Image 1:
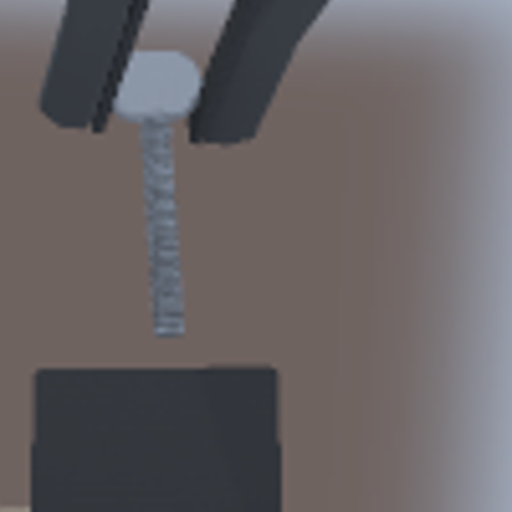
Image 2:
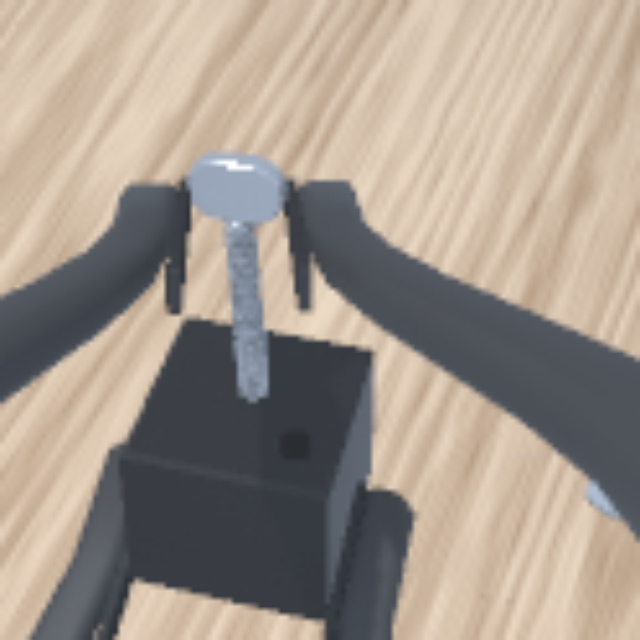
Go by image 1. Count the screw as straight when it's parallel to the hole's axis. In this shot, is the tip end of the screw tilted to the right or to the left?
It's tilted to the right.

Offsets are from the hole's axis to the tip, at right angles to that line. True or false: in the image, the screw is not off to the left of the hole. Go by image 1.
False

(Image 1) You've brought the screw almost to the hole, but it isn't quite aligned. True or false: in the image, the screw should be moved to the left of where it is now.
False

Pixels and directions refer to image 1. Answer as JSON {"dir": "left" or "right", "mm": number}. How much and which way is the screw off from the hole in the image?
{"dir": "left", "mm": 6}

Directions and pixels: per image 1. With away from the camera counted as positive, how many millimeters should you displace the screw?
-2 mm

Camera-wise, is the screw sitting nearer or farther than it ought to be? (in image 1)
farther

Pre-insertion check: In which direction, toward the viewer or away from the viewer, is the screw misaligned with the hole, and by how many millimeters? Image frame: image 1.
Away from the viewer, 2 mm
